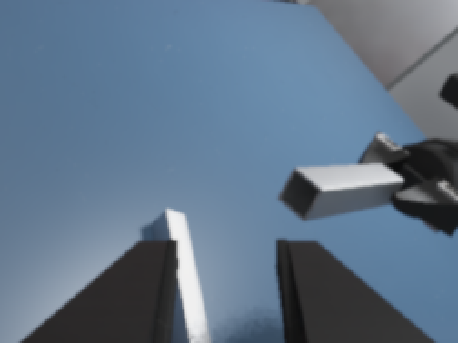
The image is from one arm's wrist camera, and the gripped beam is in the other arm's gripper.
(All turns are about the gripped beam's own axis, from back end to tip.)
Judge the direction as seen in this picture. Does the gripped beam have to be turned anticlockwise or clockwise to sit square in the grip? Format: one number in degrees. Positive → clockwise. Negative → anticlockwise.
4
